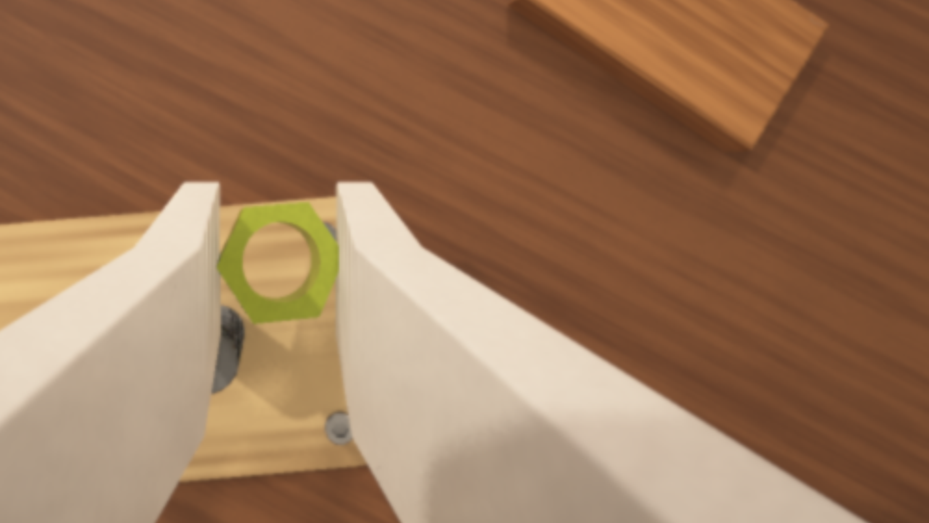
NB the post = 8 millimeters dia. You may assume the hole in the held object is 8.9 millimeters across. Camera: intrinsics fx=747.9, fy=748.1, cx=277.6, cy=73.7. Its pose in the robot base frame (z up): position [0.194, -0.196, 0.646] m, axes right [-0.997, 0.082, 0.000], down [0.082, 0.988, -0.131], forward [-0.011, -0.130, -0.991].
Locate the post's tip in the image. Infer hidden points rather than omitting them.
[206, 362]
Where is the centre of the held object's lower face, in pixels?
[275, 259]
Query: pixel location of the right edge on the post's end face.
[238, 362]
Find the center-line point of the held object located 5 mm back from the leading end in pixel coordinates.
[279, 261]
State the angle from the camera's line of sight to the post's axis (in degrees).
14 degrees
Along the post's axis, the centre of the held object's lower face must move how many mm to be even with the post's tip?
Unclear from nearly end-on: about 0 to 9 mm. A side view would settle it.
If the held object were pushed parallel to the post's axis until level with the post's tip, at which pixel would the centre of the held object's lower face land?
[275, 257]
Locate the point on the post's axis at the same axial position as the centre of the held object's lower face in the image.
[205, 366]
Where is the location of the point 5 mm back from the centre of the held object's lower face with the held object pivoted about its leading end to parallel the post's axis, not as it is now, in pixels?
[274, 264]
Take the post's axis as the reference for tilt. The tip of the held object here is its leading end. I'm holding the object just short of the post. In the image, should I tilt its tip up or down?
Up
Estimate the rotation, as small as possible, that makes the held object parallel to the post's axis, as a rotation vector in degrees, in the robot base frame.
[-4, 7, 0]
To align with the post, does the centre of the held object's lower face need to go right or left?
Left
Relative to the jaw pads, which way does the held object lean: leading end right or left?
Left
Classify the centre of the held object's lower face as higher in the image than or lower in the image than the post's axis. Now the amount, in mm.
Higher, 12.5 mm
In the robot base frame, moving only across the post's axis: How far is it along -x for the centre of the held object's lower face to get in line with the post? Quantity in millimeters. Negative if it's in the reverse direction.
-9.4
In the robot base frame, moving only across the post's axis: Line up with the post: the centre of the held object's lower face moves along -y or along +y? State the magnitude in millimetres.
+y, 11.8 mm
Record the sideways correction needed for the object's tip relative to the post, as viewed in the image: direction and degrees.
Right, 7°
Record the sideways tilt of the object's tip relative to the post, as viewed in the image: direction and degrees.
Left, 7°
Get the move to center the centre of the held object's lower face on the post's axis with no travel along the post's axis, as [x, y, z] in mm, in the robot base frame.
[9.4, 11.8, 0.0]
